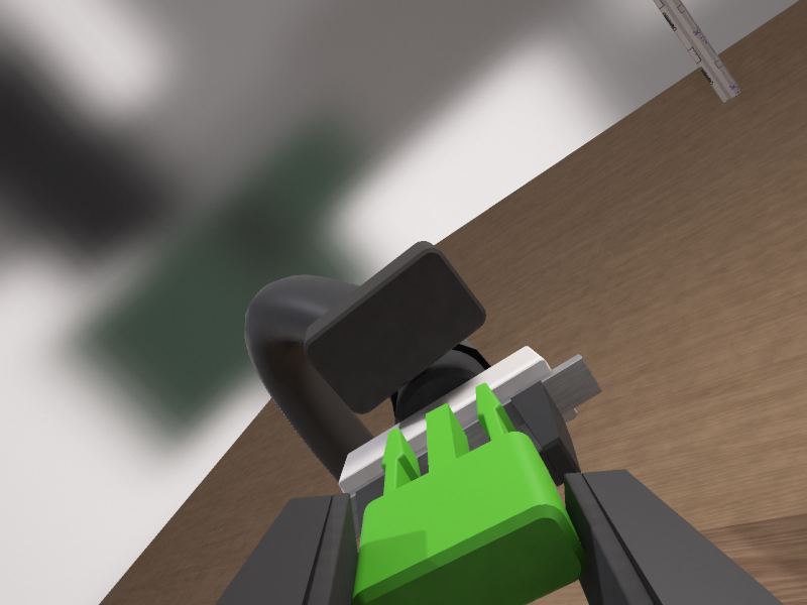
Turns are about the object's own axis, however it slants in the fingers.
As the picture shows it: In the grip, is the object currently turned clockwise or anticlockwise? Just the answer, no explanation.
anticlockwise
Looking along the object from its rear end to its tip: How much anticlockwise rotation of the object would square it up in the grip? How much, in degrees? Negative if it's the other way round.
-23
